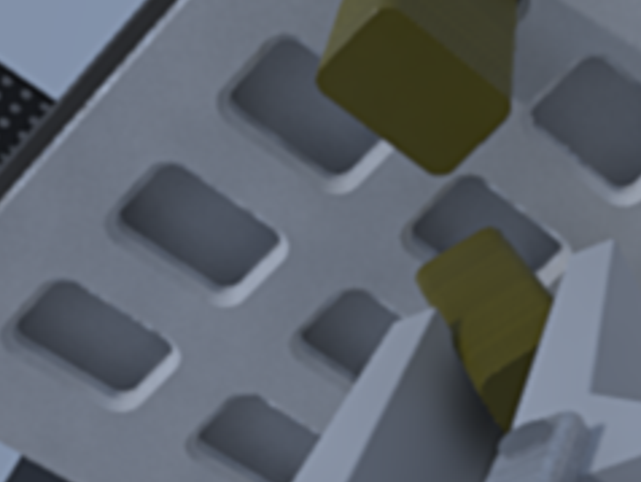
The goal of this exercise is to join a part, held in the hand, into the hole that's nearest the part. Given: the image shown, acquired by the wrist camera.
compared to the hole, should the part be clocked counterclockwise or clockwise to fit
counterclockwise
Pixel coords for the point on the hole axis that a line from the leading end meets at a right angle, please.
[483, 290]
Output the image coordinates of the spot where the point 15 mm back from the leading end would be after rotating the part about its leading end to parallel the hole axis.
[480, 368]
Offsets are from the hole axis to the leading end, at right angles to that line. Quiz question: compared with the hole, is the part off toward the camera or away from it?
Away from it
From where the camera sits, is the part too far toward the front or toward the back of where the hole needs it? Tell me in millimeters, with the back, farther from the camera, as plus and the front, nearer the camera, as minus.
+1.4 mm
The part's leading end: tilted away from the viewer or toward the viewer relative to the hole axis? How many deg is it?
14 degrees away
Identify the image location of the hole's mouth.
[487, 246]
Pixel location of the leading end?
[485, 299]
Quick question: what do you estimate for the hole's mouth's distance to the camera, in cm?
19.6 cm
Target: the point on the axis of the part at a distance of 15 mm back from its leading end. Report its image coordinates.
[514, 341]
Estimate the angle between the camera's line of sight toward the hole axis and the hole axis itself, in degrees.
32
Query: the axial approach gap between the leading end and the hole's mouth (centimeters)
1.09
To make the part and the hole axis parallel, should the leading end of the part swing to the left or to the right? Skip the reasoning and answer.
Right
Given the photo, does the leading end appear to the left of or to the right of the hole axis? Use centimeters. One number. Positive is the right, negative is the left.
+0.03
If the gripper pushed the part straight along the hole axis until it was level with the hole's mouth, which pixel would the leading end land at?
[488, 255]
